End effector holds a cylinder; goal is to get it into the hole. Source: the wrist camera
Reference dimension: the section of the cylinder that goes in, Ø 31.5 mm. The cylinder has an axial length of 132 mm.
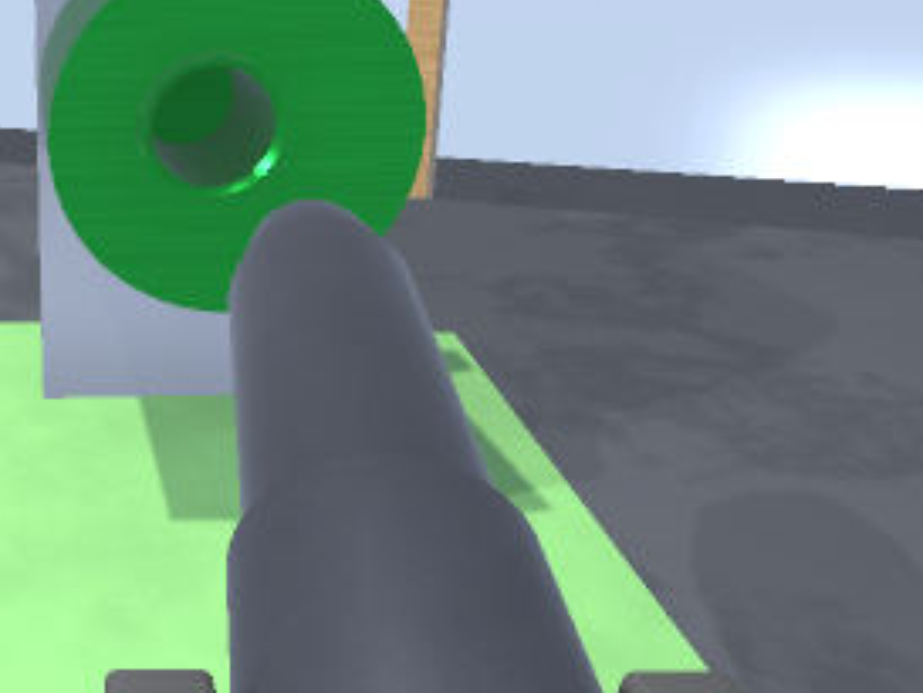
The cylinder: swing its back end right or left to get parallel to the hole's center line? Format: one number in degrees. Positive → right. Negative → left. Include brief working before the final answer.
Tip at x=309, y=250
50 mm back along its center line: x=343, y=407
If it were straight, that would be at x=406, y=362
The difference has a component of 54.8 px left
At about 6.83 px/mm, that's 54.8 / 6.83 = 8.0 mm
Its back end leans asin(8.0 / 50) = 9° that way, so its tip points right
=> +9

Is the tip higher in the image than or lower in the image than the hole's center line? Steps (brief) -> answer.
Tip at x=309, y=250, hole at x=214, y=128
Gap along the axis ≈ 68.7 mm
Pushed straight in, it lands at x=233, y=164
Its miss has a component of 35.5 px toward the bottom of the picture
Scale that way ≈ 3.8 px/mm
Offset = 35.5 / 3.8 = 9.3 mm
=> Lower

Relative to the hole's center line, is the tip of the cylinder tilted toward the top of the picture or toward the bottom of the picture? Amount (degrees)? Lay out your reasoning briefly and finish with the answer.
Tip at x=309, y=250
50 mm back along its center line: x=343, y=407
If it were straight, that would be at x=406, y=362
The difference has a component of 50.4 px toward the bottom of the picture
At about 6.25 px/mm, that's 50.4 / 6.25 = 8.1 mm
Its back end leans asin(8.1 / 50) = 9° that way, so its tip points toward the top of the picture
=> Up, 9°

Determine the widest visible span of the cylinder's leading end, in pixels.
117 px

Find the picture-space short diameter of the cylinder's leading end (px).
99 px

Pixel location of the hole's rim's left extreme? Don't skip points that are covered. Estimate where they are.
x=152, y=128

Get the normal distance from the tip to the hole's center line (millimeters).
10.8 mm

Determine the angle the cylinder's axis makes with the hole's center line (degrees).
13°
